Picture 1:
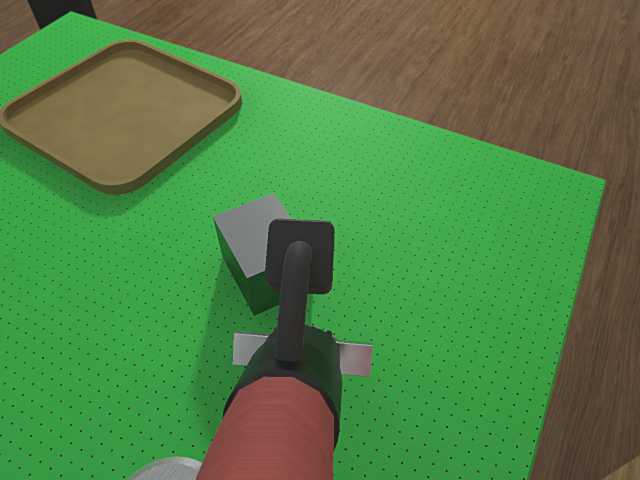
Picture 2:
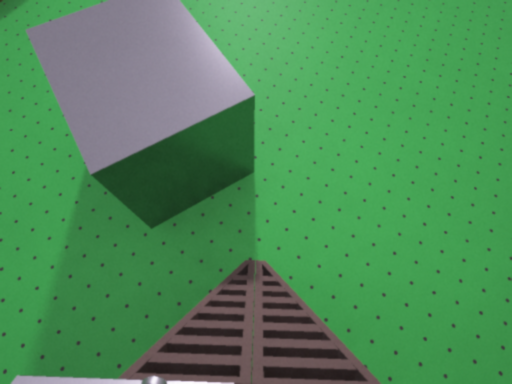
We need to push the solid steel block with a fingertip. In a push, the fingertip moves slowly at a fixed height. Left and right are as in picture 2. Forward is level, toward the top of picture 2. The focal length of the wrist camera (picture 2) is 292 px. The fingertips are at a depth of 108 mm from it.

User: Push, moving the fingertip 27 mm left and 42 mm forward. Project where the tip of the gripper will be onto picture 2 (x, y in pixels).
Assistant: (191, 168)

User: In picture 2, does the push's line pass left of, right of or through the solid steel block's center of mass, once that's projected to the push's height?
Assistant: Through it

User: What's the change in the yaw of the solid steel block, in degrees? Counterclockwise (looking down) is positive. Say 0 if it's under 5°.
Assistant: 0
